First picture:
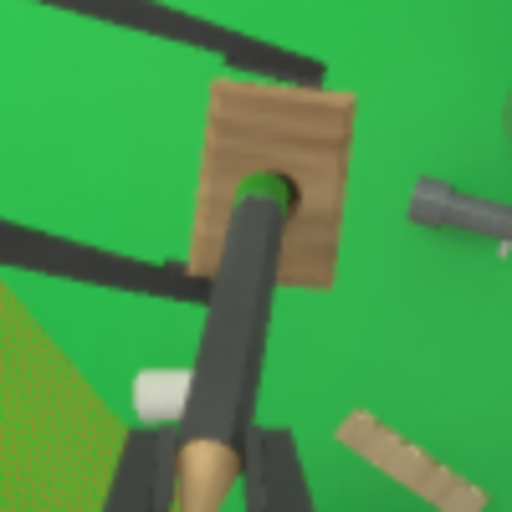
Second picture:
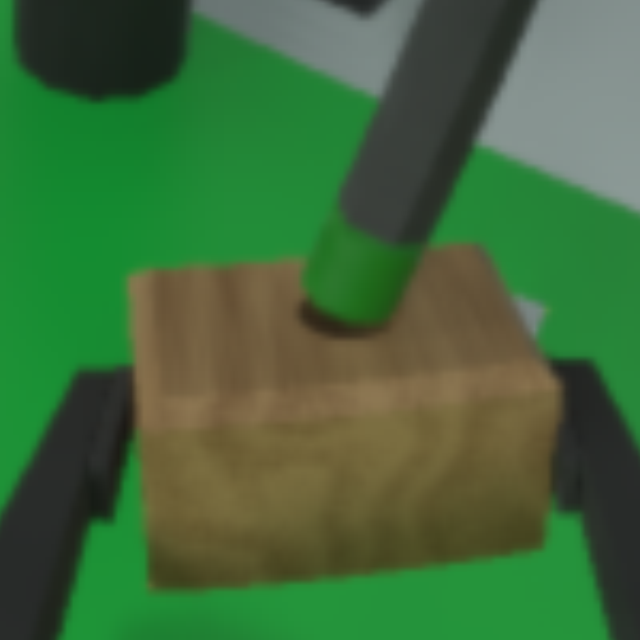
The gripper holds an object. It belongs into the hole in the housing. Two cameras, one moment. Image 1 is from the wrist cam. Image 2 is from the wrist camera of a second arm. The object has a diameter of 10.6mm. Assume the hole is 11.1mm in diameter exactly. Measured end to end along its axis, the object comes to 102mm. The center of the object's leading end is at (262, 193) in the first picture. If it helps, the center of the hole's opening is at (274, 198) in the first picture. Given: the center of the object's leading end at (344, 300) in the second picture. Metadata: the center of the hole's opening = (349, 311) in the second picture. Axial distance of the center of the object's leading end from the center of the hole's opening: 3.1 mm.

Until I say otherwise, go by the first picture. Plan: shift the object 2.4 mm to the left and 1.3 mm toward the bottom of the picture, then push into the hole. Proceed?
No. That move goes the wrong way. Tilt the object's back end 4° to the right and 21° toward the top of the picture, pivoting on its leading end. Shift the object 2.4 mm to the right and 1.3 mm toward the bottom of the picture. Then slide it straight in.
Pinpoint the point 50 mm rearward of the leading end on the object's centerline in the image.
(235, 329)
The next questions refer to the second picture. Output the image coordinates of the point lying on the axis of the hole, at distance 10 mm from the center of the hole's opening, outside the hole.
(350, 231)
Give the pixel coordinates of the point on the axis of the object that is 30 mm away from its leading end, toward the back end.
(458, 51)
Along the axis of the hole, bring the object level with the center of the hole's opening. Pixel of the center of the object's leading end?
(344, 324)
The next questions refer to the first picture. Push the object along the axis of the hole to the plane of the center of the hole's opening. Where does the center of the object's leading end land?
(262, 191)
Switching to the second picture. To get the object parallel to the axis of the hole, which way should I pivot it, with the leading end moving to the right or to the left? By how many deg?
right, 21°
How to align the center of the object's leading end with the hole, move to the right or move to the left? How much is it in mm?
right, 0.6 mm
